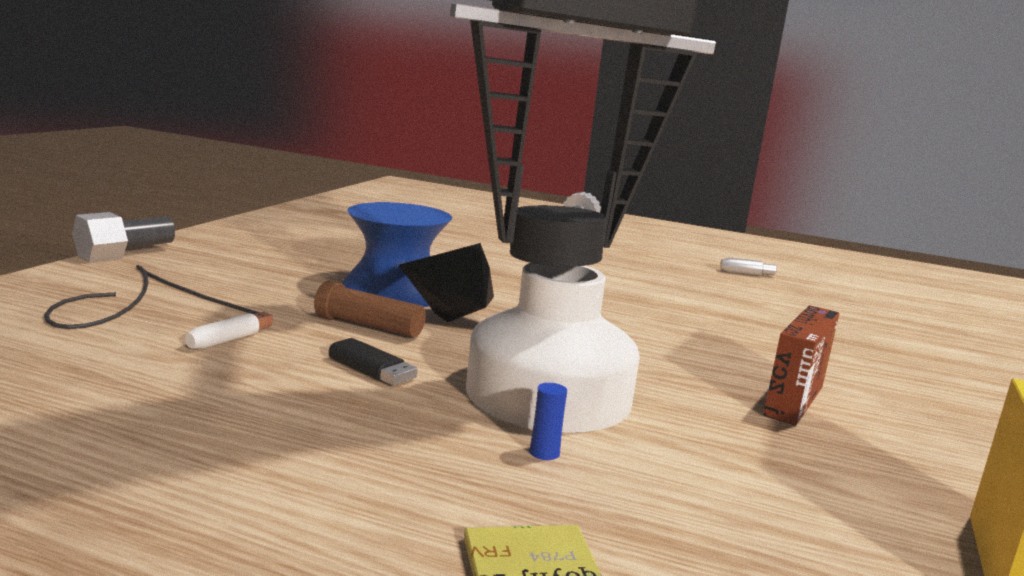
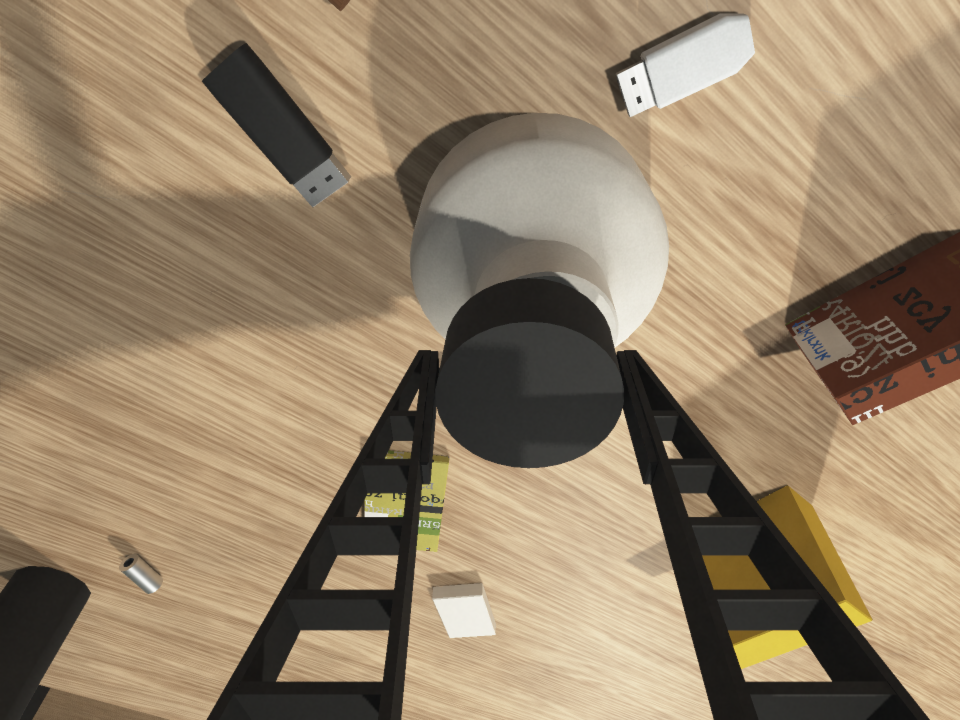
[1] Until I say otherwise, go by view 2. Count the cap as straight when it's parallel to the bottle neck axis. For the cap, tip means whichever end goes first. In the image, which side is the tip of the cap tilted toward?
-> Right
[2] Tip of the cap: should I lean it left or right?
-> Left.
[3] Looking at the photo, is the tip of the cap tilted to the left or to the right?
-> To the right.
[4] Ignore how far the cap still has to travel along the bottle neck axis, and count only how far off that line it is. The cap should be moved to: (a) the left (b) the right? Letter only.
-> b
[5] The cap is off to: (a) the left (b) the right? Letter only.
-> a
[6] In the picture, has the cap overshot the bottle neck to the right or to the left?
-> It has overshot to the left.
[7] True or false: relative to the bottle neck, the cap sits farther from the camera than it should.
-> False
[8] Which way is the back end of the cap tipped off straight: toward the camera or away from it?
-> The back end is tipped toward the camera.
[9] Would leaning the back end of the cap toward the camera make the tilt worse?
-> Yes
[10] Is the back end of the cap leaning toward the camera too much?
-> Yes
